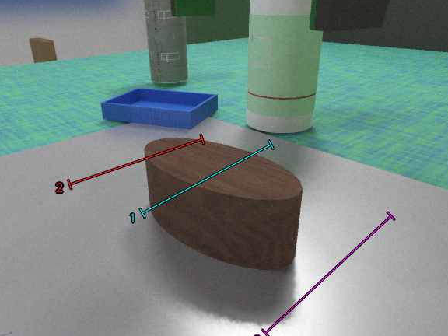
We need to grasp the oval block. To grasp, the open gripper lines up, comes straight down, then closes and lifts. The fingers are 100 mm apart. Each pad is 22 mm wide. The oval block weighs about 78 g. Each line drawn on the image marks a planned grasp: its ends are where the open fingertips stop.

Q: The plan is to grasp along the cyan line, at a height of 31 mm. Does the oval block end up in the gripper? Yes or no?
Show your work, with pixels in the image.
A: Open fingertips: (142, 213) and (271, 144)
Way in: clear.
The fingers overlap it by 6 mm from their tips.
Width at the pads: 46 mm
Once gripped, the pads press on it head-on.
Weight: about 78 g
Center of mass: (214, 195), 1 mm horizontally from the middle of where it's gripped
The pads can hold that.
Answer: Yes
